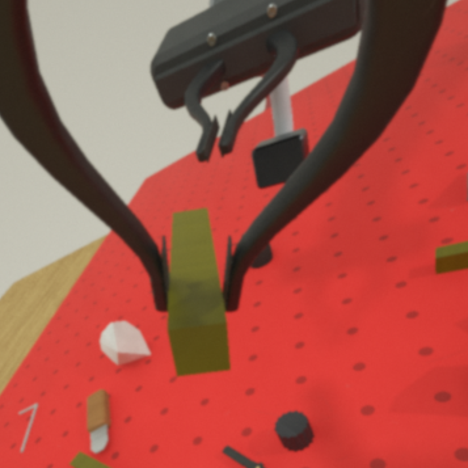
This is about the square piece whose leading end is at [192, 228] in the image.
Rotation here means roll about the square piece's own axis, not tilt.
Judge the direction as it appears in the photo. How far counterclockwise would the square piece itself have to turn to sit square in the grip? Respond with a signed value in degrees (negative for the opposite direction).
-7
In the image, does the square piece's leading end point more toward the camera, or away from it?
away
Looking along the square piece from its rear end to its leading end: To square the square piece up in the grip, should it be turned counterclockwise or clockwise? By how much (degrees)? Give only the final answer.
7 degrees clockwise
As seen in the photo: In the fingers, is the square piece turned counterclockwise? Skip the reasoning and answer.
yes
